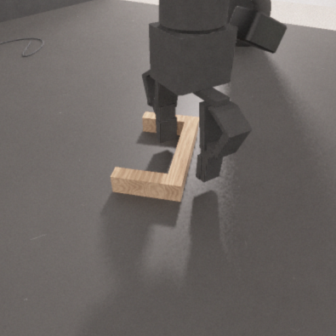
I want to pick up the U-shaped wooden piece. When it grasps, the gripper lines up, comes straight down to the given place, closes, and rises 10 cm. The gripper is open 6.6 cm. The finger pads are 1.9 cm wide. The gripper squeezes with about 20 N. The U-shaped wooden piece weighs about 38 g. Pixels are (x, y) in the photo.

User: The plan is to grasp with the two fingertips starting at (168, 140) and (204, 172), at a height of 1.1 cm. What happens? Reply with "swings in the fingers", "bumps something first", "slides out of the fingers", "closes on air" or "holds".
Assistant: holds
